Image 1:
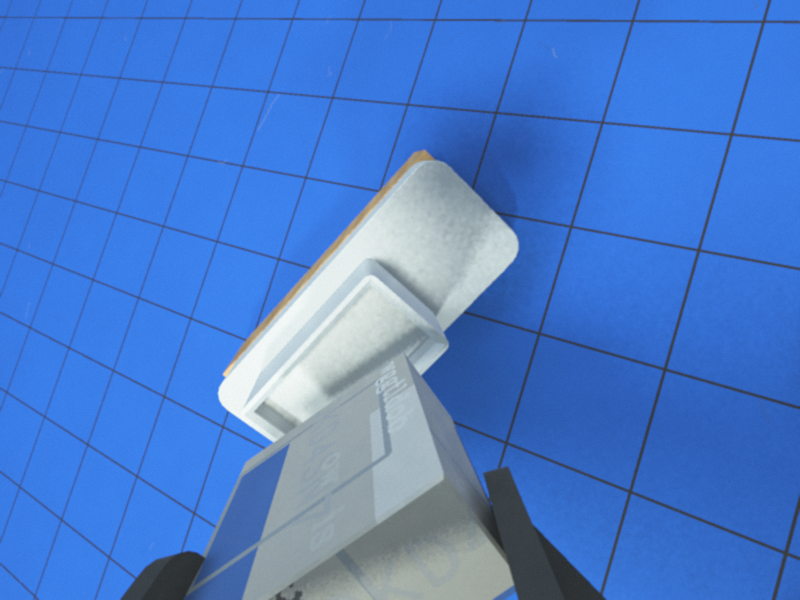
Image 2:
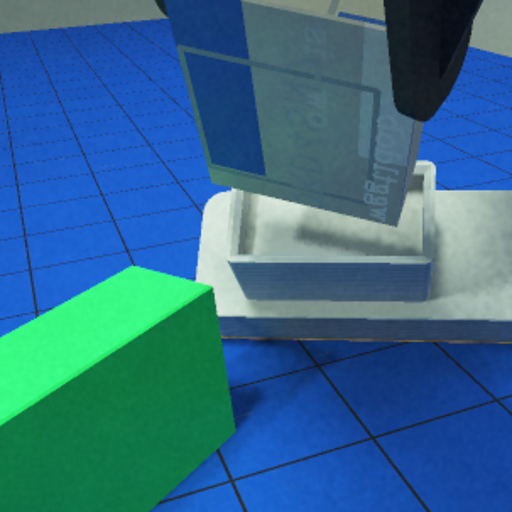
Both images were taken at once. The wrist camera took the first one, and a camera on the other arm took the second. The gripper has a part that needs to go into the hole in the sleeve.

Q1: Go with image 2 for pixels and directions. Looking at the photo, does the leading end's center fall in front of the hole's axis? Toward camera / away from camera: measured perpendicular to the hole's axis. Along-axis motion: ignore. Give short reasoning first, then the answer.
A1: Image 2: leading end at (315, 172), hole at (330, 211)
Image 1: leading end at (349, 438), hole at (344, 380)
Let g be the gap along the axis, d the offset away from image 2's camera, and s the offset to the right in image 2
s ≈ -2.5 mm
In image 2 it looks 10.6 mm out along the axis: 0.53 g + 0.85 d + 0.01 s = 10.6
In image 1 it looks 15.3 mm out along the axis: 0.44 g - 0.39 d - 0.81 s = 15.3
Solving: g = 26.6 mm, d = -4.1 mm
Final answer: Yes
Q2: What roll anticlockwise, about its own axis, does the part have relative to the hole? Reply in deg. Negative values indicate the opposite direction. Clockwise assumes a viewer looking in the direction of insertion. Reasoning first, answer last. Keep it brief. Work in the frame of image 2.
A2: Across its leading end, its midline runs from (227, 152) to (405, 193)
Matched to the hole, that would run from (223, 168) to (407, 176)
So it's rolled about 13° clockwise
Final answer: -13
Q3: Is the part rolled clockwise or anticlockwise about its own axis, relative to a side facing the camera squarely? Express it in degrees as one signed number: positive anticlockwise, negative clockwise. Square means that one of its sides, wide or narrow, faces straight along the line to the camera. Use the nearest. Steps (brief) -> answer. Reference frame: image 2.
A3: Across its leading end, its midline runs from (227, 152) to (405, 193)
Square to the camera, that would run from (222, 175) to (407, 169)
So it's rolled about 18° clockwise
Final answer: -18
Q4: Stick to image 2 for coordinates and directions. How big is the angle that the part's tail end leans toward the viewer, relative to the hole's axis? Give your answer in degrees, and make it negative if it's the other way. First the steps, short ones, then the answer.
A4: If it were straight, the part would be seen about 35° from end-on
It's seen about 39° from end-on
Its tail end leans 39 - 35 = 4° away from the viewer, so its leading end points toward the viewer
Final answer: -4
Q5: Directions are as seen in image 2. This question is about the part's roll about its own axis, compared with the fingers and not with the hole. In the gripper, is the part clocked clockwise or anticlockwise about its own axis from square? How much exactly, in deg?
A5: Anticlockwise, 18°
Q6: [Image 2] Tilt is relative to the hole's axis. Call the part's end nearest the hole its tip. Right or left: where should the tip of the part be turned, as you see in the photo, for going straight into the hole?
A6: right
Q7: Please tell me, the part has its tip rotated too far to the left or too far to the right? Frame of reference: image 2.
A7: Too far to the left.
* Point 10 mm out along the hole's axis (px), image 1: (343, 394)
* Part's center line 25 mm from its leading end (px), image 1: (347, 492)
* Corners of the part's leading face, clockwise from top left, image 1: (249, 461), (402, 354), (447, 415), (298, 518)
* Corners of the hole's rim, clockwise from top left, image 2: (244, 171), (424, 170), (423, 253), (236, 252)
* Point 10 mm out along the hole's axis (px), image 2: (327, 192)
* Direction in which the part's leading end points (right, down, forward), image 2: [0.00, 0.34, 0.94]
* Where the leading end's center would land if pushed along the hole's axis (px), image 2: (324, 223)
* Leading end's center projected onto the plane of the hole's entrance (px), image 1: (351, 391)
